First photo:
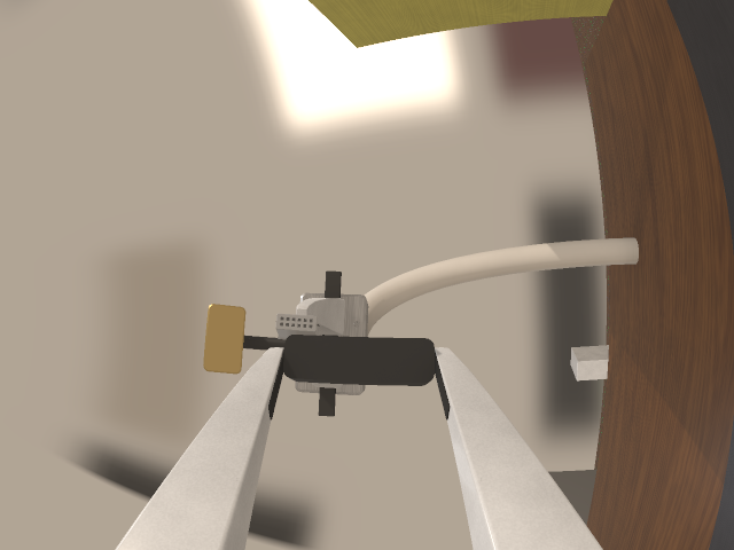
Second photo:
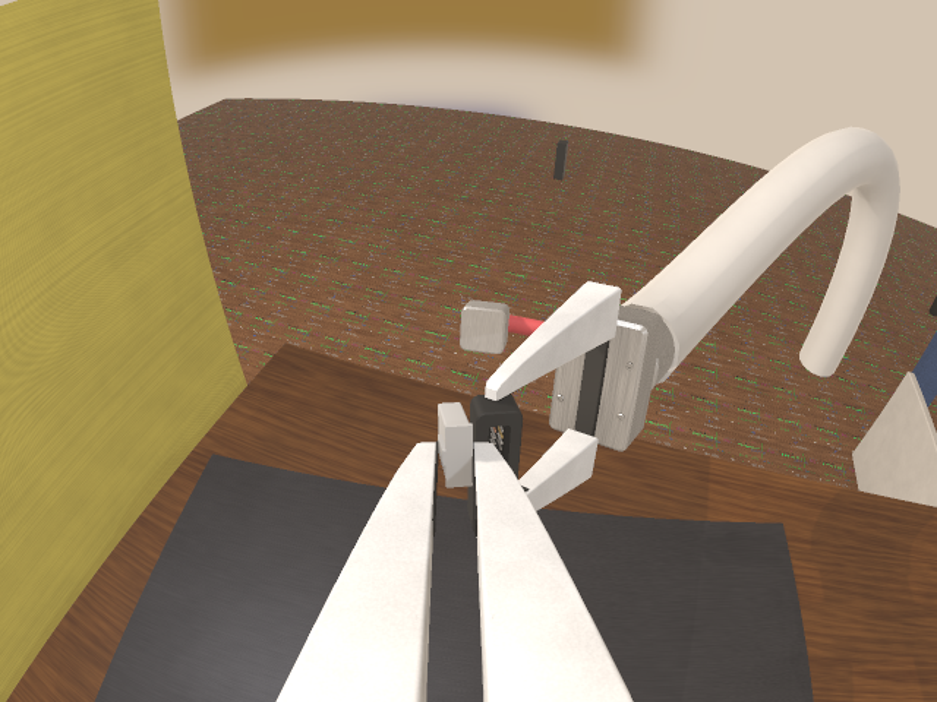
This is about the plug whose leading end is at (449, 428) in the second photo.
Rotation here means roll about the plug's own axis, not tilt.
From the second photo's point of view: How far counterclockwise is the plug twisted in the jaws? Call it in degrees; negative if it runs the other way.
1

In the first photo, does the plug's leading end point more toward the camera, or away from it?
Toward
